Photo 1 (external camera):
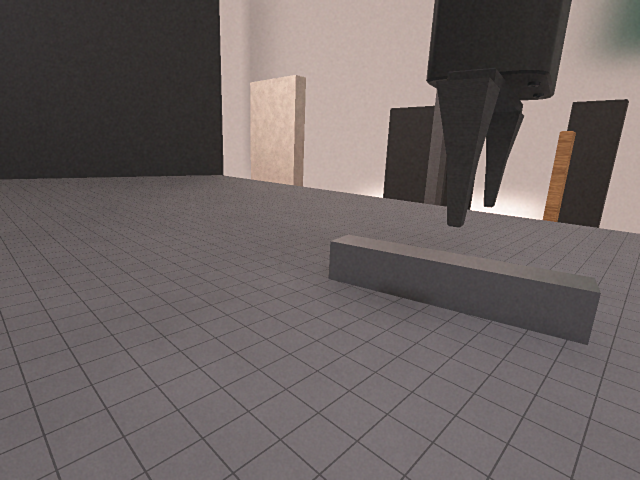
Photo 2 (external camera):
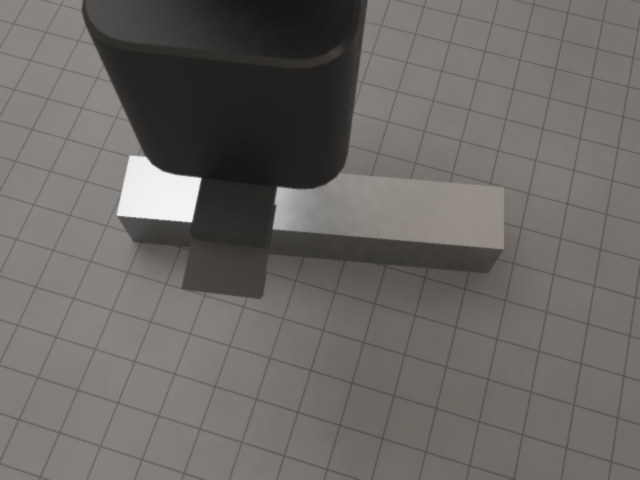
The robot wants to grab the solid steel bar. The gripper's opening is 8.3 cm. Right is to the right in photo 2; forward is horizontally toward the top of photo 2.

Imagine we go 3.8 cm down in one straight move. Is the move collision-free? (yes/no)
yes
